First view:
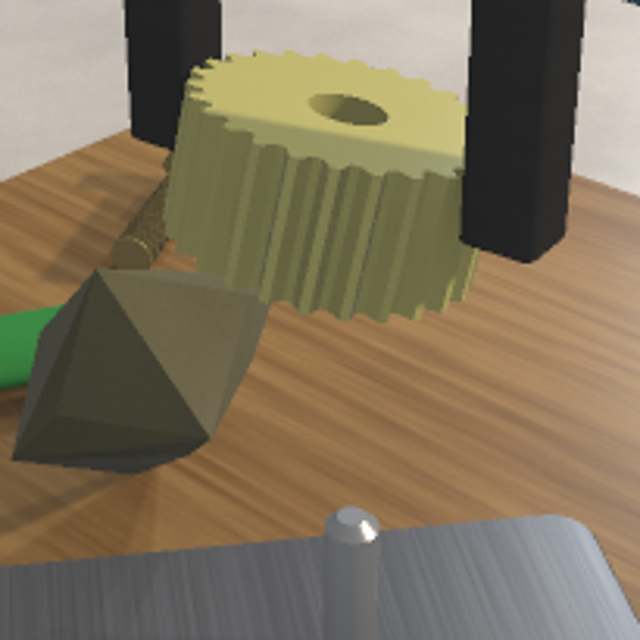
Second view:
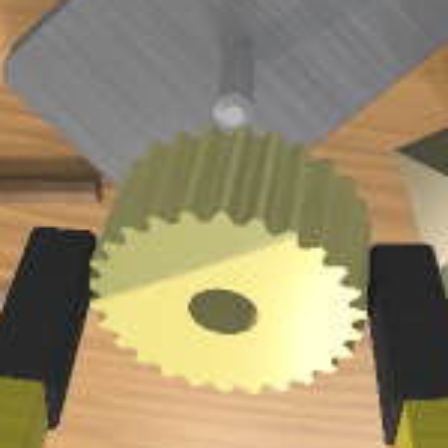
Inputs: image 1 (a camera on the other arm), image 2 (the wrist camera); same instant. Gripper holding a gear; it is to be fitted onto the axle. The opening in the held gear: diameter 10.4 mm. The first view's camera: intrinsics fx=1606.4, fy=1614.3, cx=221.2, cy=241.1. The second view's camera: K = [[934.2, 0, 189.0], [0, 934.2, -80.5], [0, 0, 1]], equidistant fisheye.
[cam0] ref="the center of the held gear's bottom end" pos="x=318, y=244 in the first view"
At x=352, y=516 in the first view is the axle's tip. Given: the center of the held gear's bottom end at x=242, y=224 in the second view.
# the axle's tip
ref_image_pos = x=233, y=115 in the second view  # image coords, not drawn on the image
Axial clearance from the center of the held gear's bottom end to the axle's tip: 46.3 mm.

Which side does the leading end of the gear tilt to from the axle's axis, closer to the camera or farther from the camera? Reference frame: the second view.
closer

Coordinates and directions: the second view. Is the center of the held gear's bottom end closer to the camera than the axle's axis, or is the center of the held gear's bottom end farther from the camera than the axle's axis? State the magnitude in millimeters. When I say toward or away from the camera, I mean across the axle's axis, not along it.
5.6 mm closer

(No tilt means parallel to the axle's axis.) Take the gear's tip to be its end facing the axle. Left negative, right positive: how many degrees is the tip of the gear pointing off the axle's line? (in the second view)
6.9°

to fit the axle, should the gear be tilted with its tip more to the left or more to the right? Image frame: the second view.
left

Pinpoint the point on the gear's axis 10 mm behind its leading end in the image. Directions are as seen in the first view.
x=333, y=174

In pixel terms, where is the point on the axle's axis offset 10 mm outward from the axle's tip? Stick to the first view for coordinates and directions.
x=353, y=459

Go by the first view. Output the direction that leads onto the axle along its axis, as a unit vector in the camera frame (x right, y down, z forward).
[0.02, 0.88, 0.47]

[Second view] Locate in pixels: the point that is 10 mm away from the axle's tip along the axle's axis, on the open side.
x=231, y=139

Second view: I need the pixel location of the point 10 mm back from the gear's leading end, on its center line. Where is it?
x=232, y=268

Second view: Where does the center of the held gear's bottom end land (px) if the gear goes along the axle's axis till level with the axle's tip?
x=247, y=91

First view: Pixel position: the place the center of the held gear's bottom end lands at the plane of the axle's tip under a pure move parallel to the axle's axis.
x=314, y=528
